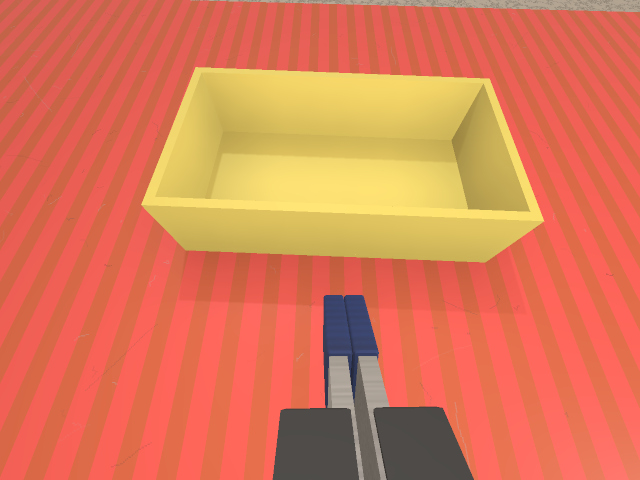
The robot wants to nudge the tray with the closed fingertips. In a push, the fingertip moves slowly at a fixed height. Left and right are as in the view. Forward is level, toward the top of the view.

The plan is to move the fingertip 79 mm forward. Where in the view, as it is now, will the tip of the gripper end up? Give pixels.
(335, 156)

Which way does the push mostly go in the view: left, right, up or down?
up

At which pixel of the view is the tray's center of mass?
(338, 171)

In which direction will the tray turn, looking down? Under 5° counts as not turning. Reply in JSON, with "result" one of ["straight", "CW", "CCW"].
{"result": "straight"}

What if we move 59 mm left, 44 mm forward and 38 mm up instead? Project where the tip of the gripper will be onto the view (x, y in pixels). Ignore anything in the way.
(158, 152)

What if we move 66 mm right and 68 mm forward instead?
(475, 175)

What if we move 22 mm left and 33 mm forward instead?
(285, 239)

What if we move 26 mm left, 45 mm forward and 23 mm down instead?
(283, 239)

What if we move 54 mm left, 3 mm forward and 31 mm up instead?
(149, 285)

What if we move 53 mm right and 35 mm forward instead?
(464, 236)

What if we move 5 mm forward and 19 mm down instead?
(338, 318)
